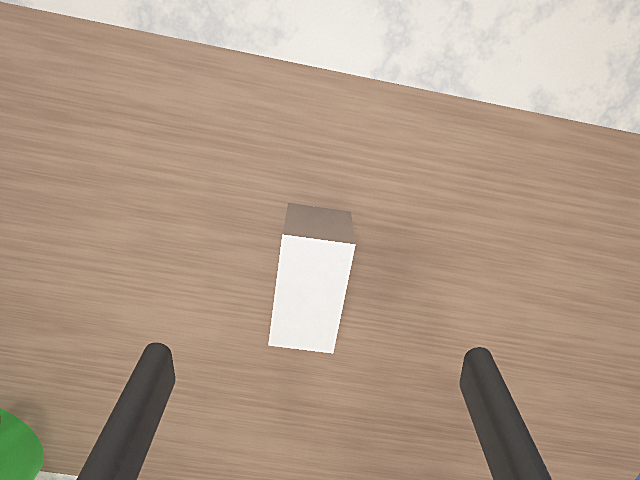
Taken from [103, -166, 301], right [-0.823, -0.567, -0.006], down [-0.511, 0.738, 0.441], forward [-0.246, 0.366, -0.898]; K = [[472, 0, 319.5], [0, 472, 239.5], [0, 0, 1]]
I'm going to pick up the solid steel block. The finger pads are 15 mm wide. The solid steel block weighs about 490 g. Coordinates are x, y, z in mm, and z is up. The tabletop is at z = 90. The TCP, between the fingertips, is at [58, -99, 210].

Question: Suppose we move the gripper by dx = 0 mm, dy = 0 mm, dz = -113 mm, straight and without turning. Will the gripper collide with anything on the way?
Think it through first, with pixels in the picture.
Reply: Path of the gripper's tip: [317, 366] to [320, 200]
Height above the table: 120 mm to 7 mm
Nothing is in the way.
Answer: No.

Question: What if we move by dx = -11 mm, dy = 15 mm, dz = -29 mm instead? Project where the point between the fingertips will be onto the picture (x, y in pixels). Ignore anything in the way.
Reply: [321, 349]
